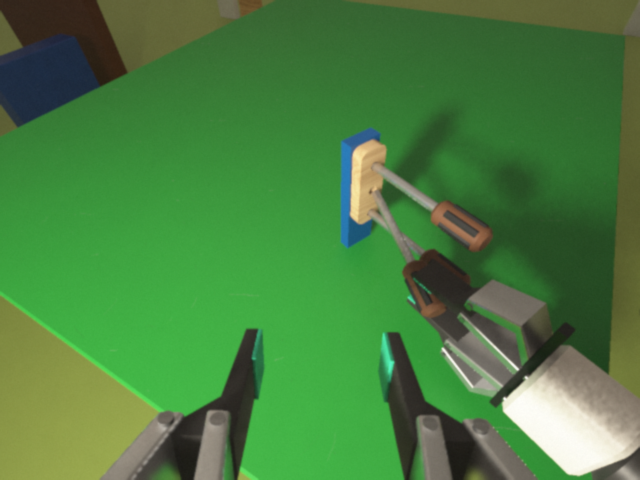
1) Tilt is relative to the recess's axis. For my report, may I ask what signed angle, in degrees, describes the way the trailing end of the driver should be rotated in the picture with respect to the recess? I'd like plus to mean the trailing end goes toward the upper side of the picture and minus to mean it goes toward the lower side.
+20°
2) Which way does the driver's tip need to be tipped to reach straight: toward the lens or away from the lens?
Toward the lens, by 6°.
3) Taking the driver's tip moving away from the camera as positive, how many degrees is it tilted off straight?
6°
